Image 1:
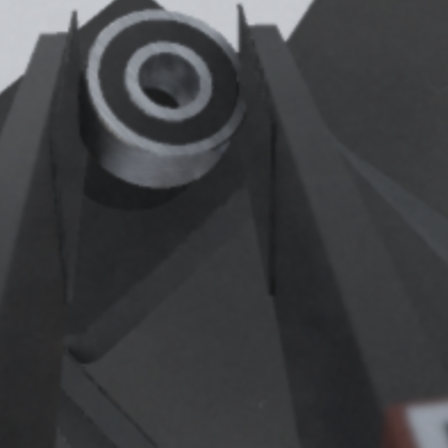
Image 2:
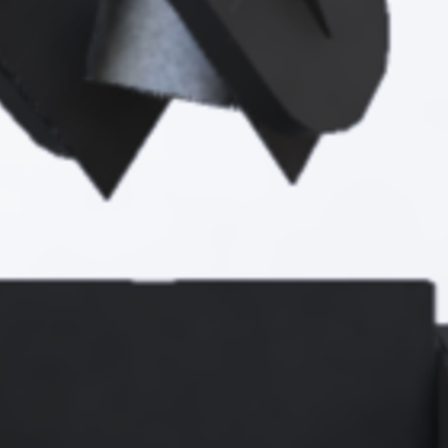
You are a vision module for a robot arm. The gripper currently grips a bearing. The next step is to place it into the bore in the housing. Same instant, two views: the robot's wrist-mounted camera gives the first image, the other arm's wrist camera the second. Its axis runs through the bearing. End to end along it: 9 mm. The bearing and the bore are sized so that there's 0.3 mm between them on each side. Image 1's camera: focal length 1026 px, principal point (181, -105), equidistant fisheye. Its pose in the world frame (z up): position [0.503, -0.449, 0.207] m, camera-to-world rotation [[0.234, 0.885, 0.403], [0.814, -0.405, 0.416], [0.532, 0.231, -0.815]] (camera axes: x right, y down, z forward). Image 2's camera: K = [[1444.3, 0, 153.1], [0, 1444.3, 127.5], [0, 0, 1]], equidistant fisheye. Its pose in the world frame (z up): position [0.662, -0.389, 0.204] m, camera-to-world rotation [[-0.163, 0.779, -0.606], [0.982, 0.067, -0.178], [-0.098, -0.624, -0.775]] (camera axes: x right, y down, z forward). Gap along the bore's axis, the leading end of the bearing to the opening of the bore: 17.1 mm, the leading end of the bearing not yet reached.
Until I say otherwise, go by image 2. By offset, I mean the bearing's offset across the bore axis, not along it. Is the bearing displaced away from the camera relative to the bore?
No

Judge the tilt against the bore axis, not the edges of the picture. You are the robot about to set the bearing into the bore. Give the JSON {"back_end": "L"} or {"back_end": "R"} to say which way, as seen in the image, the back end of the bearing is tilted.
{"back_end": "R"}

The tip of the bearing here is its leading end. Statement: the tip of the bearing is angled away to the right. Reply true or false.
false

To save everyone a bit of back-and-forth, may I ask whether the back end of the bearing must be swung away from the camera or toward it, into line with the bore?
Away

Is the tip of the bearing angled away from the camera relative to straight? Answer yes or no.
yes
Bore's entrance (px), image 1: (133, 143)
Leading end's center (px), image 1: (152, 114)
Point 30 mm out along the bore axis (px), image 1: (112, 37)
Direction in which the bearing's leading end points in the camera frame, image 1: [-0.24, 0.62, 0.75]
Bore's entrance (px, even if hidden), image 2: (195, 295)
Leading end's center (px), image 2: (197, 101)
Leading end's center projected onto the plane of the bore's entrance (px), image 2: (198, 290)
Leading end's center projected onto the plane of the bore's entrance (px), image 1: (161, 167)

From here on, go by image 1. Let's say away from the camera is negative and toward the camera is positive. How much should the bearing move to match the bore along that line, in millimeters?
-5 mm

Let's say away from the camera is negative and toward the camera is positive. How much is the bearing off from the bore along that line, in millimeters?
+5 mm
